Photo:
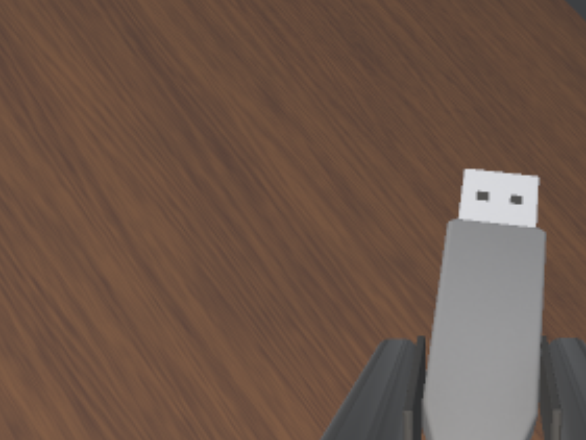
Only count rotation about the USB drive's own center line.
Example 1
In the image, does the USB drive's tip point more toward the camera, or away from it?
away
